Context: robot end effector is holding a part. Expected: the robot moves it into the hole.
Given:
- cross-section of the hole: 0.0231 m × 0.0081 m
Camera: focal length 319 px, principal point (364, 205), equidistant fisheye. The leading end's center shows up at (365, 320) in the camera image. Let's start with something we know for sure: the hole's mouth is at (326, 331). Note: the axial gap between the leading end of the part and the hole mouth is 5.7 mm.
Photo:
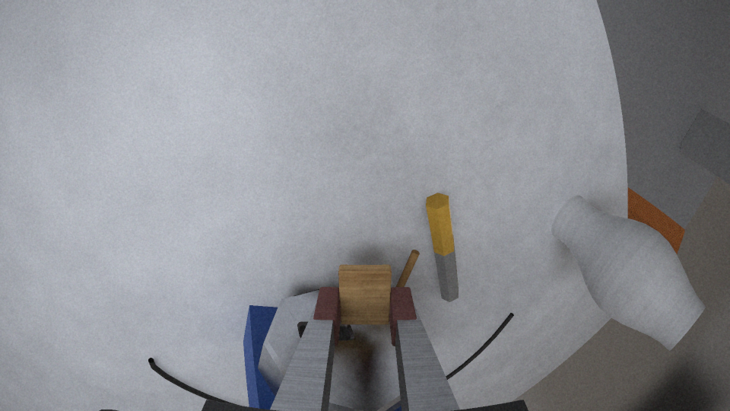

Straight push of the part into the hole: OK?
No. Swing the part's tail end 21° right, pivoting on its leading end. Roll it 20° counterclockwise, as seen from its tail end. Shift the part 13 mm left and 11 mm towards the camera. Then slide it straight in.
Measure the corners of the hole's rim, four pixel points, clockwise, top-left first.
(299, 323), (347, 324), (352, 338), (302, 338)
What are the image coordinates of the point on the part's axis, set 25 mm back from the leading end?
(365, 275)
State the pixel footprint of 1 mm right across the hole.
2.3
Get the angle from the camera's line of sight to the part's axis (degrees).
50°
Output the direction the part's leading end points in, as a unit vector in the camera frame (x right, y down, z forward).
[0.00, 0.94, 0.33]
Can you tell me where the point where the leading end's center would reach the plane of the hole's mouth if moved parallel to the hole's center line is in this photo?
(360, 328)
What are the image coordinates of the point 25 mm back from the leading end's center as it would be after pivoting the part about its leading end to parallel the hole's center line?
(386, 282)
